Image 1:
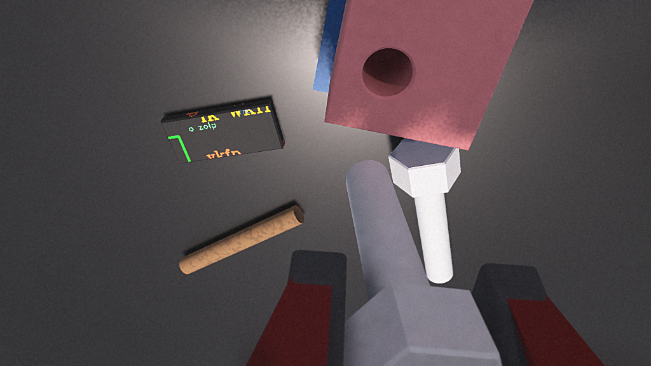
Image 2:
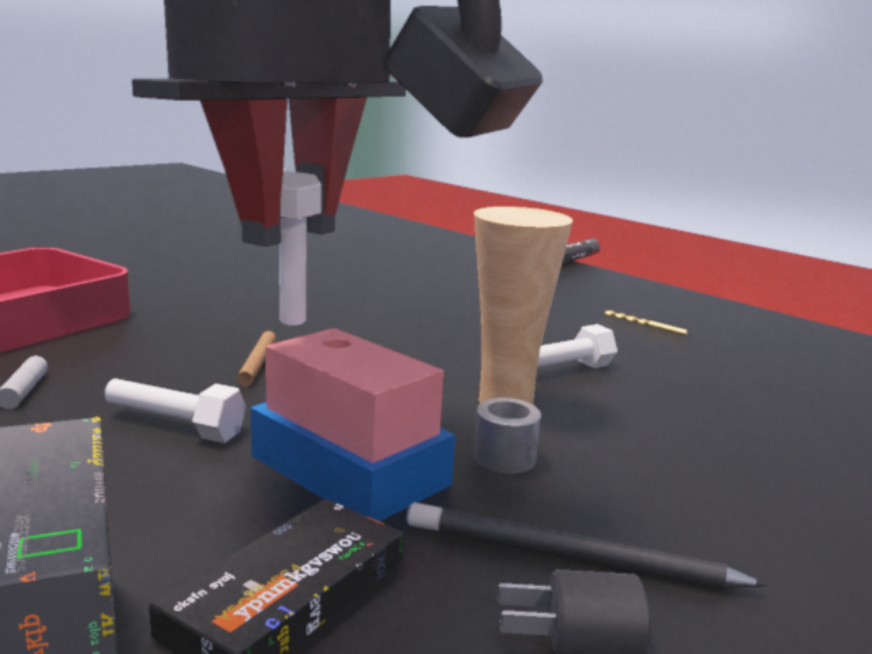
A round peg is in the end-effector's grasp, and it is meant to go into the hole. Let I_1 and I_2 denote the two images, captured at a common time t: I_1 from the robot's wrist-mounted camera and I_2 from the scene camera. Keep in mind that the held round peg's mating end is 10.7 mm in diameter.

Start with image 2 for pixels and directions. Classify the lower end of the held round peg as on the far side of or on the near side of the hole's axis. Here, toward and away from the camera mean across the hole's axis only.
Far side
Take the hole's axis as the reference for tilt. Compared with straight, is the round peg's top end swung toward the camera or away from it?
The top end is swung toward the camera.
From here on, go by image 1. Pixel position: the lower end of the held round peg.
(367, 179)
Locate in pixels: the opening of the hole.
(387, 74)
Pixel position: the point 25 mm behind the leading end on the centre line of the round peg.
(384, 241)
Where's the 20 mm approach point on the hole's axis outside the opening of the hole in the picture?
(392, 115)
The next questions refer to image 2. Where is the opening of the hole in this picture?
(337, 342)
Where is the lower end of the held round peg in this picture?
(293, 319)
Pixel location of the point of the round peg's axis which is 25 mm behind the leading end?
(292, 264)
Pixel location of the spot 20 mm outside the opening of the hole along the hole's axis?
(338, 294)
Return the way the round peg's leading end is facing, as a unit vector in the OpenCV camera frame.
[-0.07, 0.89, 0.46]
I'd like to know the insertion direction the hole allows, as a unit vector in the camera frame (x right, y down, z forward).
[-0.06, 0.95, 0.32]
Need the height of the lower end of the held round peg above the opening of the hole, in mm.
3.4
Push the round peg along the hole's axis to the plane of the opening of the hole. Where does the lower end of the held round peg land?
(293, 327)
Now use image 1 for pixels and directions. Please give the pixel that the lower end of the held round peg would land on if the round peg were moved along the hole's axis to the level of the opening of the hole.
(367, 171)
